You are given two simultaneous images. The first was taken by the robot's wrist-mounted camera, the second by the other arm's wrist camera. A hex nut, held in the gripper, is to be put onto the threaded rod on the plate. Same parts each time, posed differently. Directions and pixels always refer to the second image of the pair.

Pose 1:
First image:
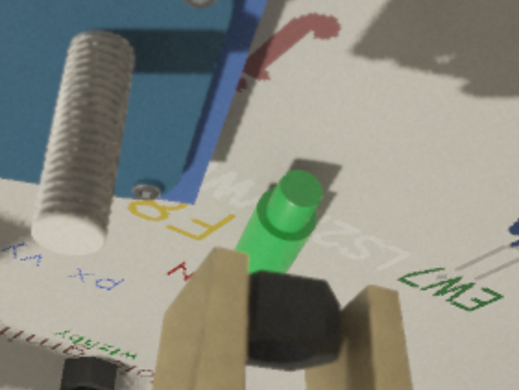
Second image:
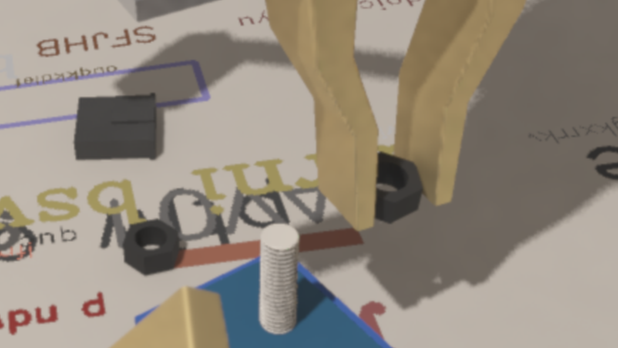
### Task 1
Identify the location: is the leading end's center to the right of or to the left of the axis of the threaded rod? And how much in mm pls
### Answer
right, 25.3 mm
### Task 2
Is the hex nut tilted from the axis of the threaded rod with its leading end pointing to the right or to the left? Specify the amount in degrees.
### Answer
left, 4 deg
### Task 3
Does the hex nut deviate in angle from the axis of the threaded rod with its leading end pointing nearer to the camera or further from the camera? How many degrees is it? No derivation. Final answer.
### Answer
further, 6 deg

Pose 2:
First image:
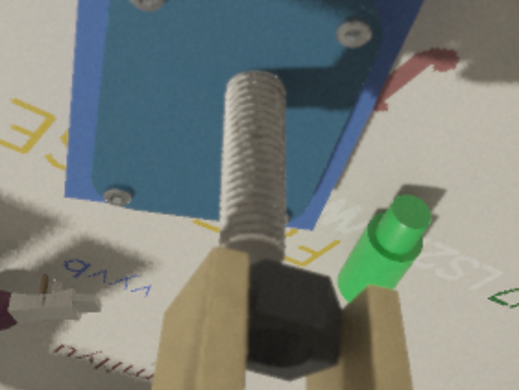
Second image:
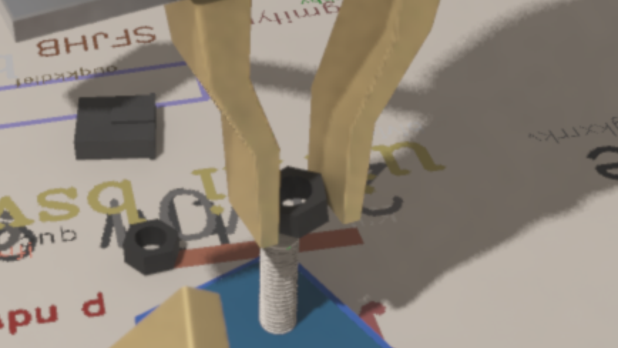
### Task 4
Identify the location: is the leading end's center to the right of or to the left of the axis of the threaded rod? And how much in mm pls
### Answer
right, 3.7 mm
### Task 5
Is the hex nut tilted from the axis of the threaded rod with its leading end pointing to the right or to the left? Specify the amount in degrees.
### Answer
right, 7 deg
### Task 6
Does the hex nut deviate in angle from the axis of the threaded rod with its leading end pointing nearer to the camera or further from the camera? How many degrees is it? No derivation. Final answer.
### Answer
further, 4 deg

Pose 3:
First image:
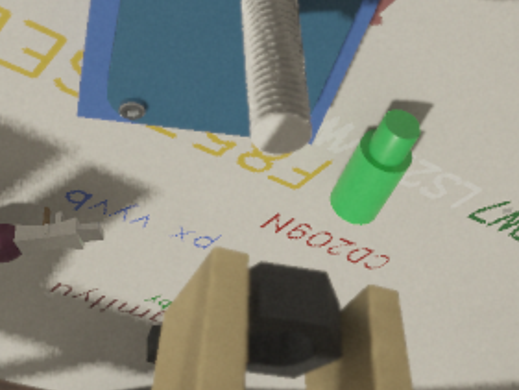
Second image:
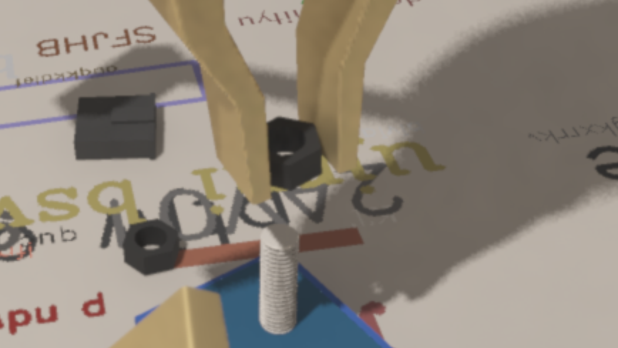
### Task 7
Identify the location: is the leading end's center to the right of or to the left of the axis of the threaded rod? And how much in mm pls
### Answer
right, 1.0 mm
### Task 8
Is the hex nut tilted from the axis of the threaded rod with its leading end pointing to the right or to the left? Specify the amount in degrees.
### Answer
right, 4 deg
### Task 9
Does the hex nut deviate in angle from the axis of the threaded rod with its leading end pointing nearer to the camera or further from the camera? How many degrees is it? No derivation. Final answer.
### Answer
further, 2 deg

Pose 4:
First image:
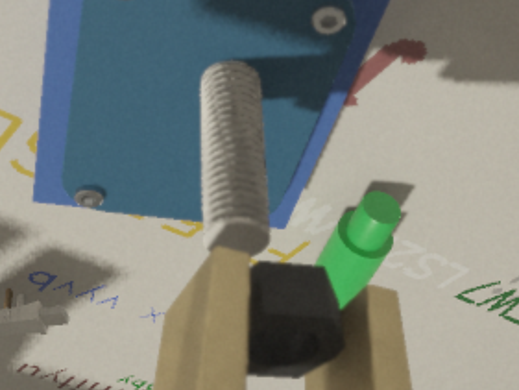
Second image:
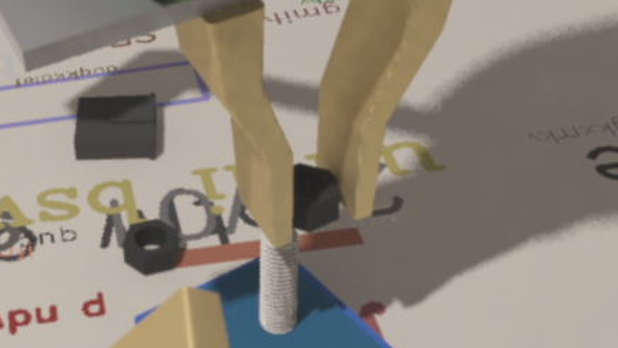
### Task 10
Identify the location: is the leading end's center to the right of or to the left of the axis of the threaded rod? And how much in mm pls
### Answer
right, 5.8 mm
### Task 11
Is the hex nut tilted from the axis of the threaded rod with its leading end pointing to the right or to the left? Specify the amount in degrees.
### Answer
right, 1 deg
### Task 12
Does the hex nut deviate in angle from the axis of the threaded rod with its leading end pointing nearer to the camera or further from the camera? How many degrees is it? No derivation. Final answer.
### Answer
nearer, 2 deg
